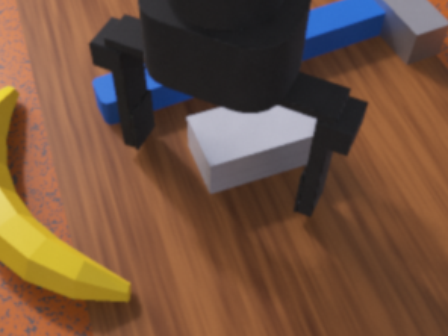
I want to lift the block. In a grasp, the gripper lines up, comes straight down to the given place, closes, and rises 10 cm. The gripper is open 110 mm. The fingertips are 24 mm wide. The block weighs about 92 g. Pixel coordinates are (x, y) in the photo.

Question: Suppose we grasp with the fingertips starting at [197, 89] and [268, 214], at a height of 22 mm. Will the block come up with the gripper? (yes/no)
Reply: yes
